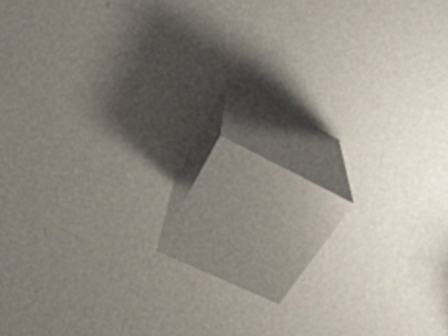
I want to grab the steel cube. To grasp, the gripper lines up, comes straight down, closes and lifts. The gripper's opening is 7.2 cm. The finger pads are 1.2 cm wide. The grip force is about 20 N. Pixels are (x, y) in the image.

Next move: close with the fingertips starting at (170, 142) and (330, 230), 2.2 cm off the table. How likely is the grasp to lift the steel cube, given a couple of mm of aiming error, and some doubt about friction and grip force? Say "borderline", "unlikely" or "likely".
likely
